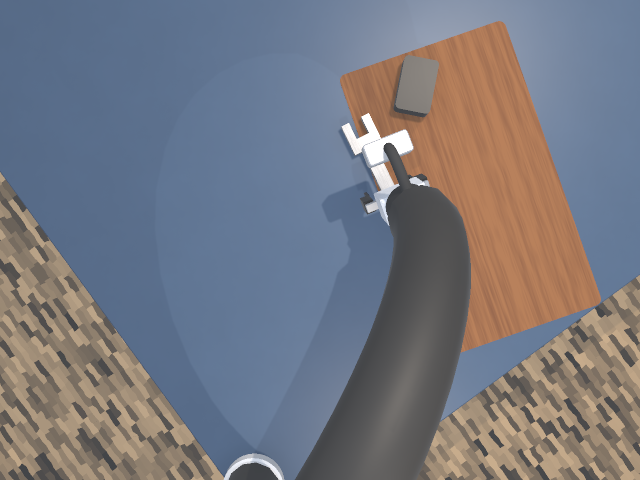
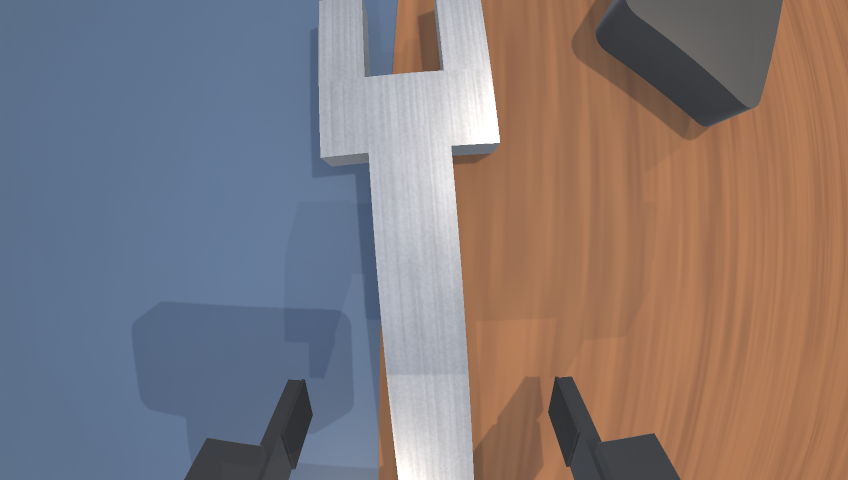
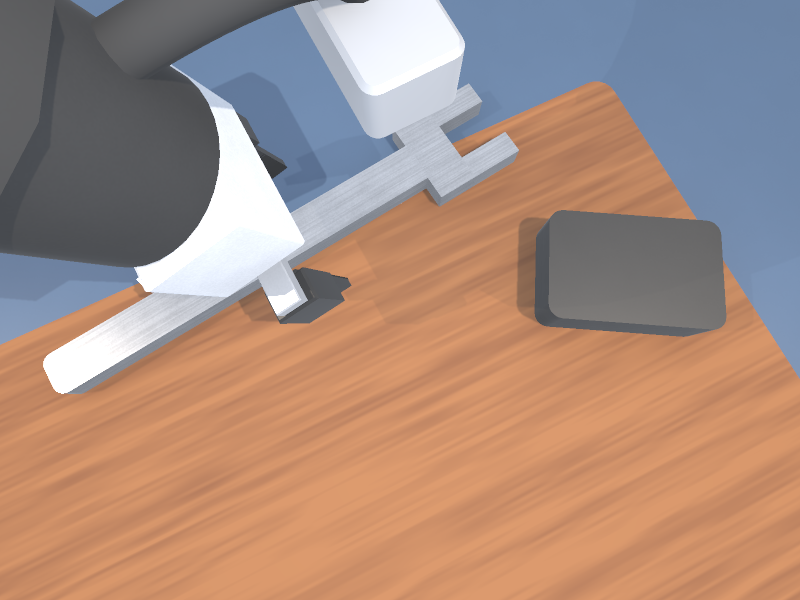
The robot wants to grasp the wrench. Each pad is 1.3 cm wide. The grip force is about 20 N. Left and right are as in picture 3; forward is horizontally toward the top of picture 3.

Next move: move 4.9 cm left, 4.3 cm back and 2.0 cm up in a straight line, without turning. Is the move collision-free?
Yes.
